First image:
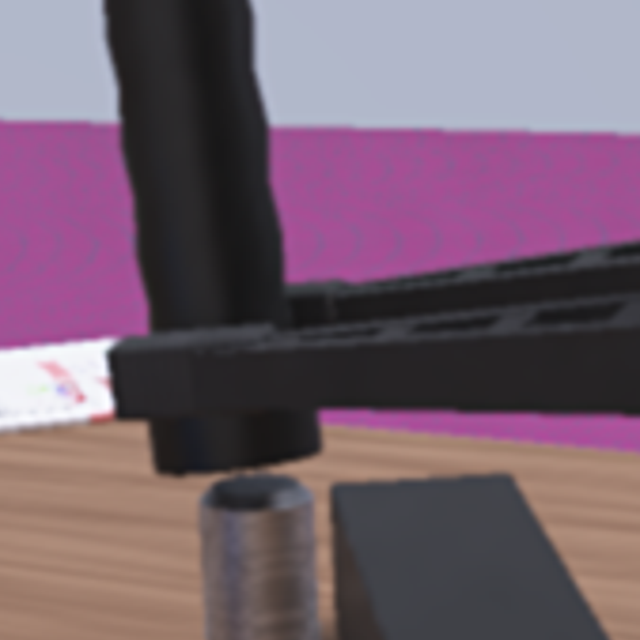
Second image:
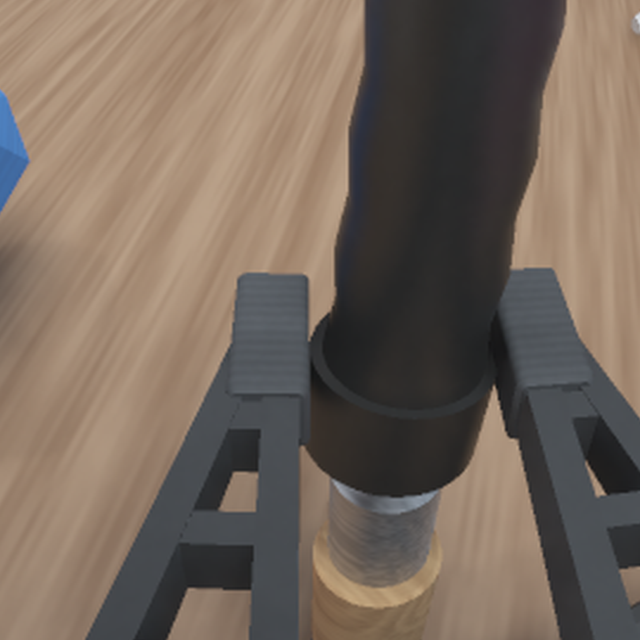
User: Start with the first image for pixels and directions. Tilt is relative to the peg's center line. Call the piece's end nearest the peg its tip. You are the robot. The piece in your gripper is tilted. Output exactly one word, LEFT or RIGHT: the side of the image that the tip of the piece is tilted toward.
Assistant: RIGHT

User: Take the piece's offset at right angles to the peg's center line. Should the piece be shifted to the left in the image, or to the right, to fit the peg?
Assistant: It should be shifted to the right.

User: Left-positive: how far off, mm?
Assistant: 1.6 mm

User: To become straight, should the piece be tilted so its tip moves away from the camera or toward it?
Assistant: It should be tilted so its tip moves away from the camera.
